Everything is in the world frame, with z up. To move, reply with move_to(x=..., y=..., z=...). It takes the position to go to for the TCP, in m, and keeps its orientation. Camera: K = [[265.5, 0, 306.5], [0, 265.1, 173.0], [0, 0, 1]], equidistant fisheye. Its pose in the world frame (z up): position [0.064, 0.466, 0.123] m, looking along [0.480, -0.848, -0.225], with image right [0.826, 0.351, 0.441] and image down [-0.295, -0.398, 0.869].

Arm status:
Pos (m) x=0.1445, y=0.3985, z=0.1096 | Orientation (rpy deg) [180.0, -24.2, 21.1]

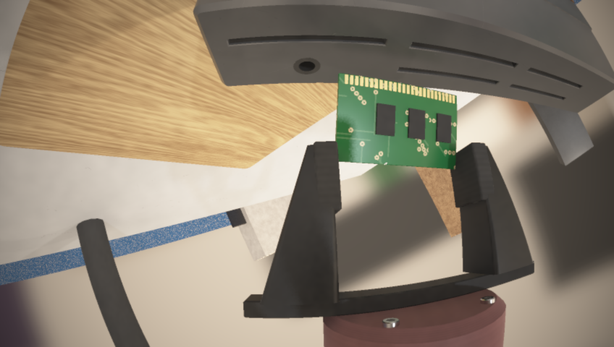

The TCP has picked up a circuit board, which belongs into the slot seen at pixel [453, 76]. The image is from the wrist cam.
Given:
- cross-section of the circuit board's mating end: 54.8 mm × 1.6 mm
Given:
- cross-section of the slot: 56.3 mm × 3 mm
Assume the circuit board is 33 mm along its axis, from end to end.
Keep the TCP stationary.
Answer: move_to(x=0.1445, y=0.3985, z=0.1096)
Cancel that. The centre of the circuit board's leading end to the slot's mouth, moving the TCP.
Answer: move_to(x=0.1717, y=0.4077, z=0.1136)
